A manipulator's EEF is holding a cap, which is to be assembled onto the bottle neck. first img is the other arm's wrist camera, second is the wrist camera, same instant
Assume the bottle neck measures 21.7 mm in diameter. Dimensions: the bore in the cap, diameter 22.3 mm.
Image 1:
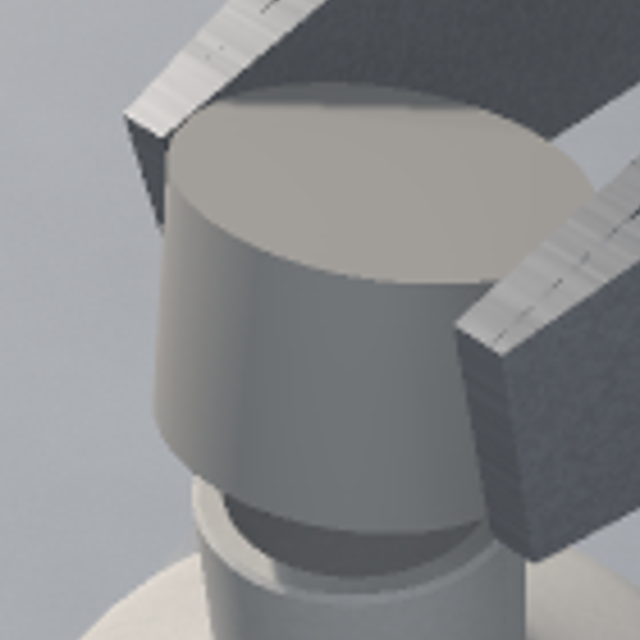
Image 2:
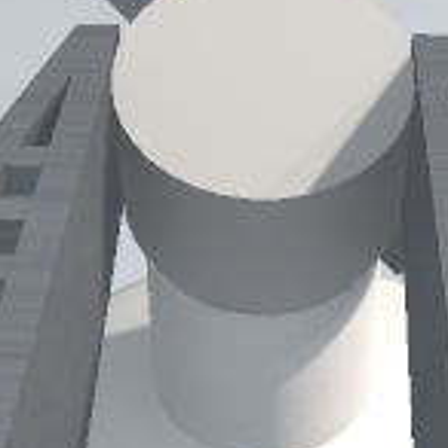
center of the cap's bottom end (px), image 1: (354, 420)
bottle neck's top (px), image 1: (359, 479)
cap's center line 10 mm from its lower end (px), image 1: (372, 278)
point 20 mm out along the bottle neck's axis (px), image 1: (341, 222)
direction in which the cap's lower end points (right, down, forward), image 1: [-0.14, 0.76, 0.63]
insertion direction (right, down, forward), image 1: [0.01, 0.65, 0.76]
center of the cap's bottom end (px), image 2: (262, 191)
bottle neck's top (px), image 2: (263, 234)
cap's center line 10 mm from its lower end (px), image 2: (263, 124)
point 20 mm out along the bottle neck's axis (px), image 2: (263, 61)
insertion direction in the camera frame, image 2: [-0.01, 0.78, 0.63]
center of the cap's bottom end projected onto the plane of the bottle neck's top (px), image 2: (262, 233)
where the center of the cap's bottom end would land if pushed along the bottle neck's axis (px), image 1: (358, 481)

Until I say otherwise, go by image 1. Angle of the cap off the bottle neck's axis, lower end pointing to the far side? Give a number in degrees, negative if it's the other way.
-9.0

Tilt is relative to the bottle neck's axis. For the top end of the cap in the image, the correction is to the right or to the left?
left

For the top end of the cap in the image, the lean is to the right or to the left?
right
